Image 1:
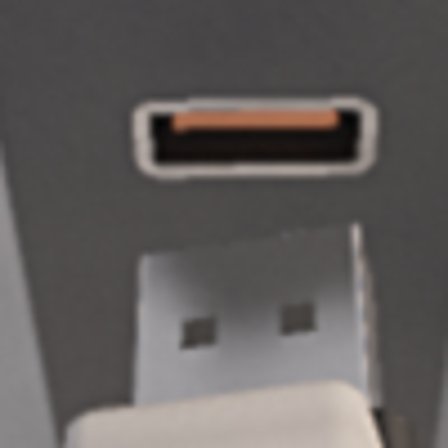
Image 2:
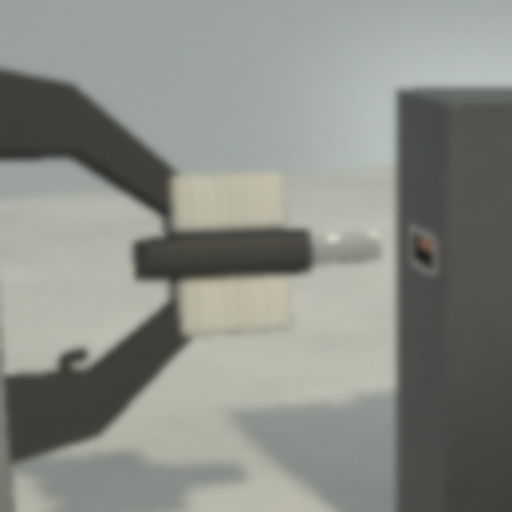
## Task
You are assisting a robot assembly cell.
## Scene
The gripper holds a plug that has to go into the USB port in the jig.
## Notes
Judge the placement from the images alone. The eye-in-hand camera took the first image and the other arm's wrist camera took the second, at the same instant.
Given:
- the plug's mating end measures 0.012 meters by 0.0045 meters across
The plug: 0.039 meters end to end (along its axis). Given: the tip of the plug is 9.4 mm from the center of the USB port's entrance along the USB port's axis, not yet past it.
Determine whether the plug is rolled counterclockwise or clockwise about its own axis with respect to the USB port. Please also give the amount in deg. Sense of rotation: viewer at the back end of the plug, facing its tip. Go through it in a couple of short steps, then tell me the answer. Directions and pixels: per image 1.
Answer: Across its tip, its midline runs from (151, 275) to (363, 244)
Matched to the USB port, that would run from (148, 262) to (365, 258)
So it's rolled about 13° counterclockwise
So: counterclockwise, 13 degrees
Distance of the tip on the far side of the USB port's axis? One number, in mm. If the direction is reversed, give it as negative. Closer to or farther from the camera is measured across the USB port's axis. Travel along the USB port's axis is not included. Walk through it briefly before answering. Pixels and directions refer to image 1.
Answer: Image 1: tip at (256, 260), USB port at (255, 138)
Image 2: tip at (369, 248), USB port at (422, 250)
Let g be the gap along the axis, d the offset away from image 1's camera, and s the offset to the right in image 1
s ≈ 0.0 mm
In image 1 it looks 6.7 mm out along the axis: 0.76 g + 0.65 d = 6.7
In image 2 it looks -0.8 mm across the axis (down is positive): 0.98 d + 0.19 s = -0.8
Solving: g = 9.5 mm, d = -0.8 mm
So: -0.8
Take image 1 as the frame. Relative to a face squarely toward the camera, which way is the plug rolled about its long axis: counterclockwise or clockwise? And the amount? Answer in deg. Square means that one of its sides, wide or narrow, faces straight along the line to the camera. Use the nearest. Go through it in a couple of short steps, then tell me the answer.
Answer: Across its tip, its midline runs from (151, 275) to (363, 244)
Square to the camera, that would run from (147, 261) to (365, 258)
So it's rolled about 13° counterclockwise
So: counterclockwise, 13 degrees
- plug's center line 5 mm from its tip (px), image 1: (257, 338)
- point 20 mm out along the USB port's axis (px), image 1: (259, 440)
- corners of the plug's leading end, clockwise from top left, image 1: (140, 252), (356, 219), (371, 267), (162, 298)
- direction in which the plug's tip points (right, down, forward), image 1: [-0.02, -0.70, 0.71]
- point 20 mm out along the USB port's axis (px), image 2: (309, 256)
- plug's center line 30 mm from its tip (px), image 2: (195, 257)
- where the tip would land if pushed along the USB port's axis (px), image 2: (422, 246)
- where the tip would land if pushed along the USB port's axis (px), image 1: (255, 129)
